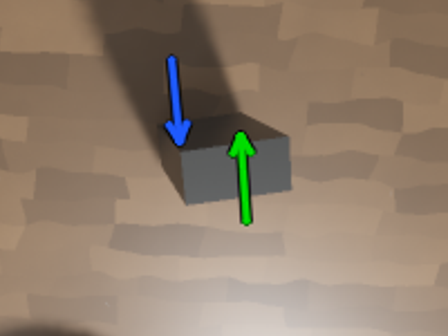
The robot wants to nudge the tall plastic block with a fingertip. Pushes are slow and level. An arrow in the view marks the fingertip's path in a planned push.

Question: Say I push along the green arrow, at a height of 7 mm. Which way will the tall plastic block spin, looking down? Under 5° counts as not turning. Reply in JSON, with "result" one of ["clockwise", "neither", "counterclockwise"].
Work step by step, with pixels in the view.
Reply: The push goes from (246, 221) to (240, 135).
In the view, it goes mostly up.
The center of mass is at (216, 153). Projected to the push's height, it's at (203, 142).
The push's line passes right of the center of mass.
Pushing up, right of the center of mass, turns it counterclockwise.
Answer: {"result": "counterclockwise"}
